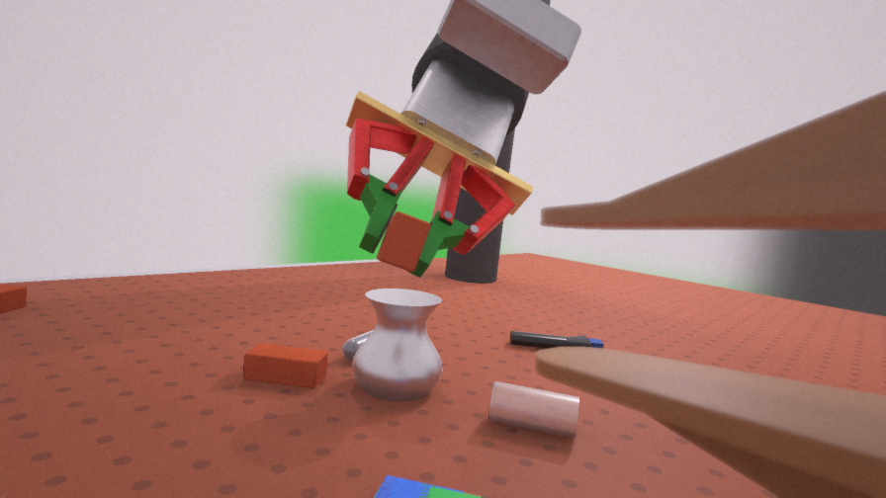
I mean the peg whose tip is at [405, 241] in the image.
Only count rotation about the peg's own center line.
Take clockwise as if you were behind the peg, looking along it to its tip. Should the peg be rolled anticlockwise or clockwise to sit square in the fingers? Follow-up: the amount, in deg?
anticlockwise, 7°

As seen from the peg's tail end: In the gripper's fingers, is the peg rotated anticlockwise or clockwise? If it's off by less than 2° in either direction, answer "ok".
clockwise

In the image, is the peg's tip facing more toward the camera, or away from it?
toward
